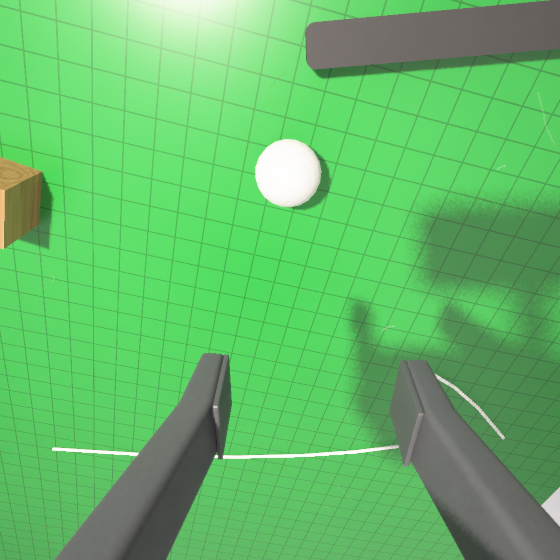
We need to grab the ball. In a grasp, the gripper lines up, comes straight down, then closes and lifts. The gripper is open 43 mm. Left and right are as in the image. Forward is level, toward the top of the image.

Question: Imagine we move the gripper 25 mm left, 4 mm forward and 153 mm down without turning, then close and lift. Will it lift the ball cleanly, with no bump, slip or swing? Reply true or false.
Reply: false

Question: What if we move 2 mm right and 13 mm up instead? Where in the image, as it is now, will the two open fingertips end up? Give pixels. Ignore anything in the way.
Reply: (231, 420) and (415, 427)

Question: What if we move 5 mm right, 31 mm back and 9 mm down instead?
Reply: (256, 431) and (390, 436)

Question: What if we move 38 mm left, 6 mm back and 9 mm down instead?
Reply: (106, 372) and (253, 377)
